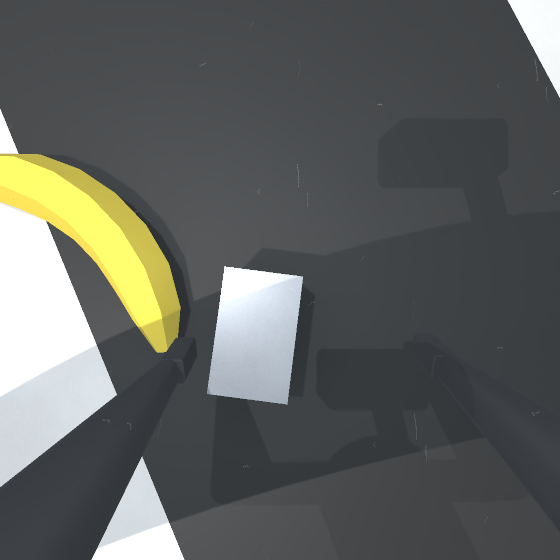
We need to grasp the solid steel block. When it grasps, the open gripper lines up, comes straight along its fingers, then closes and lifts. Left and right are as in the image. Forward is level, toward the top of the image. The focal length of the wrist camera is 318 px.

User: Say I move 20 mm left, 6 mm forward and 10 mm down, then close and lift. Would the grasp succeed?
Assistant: Yes

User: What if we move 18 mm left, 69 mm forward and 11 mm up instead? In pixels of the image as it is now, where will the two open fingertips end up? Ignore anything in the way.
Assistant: [148, 181] and [374, 177]

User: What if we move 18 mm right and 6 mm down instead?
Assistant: [239, 345] and [446, 342]
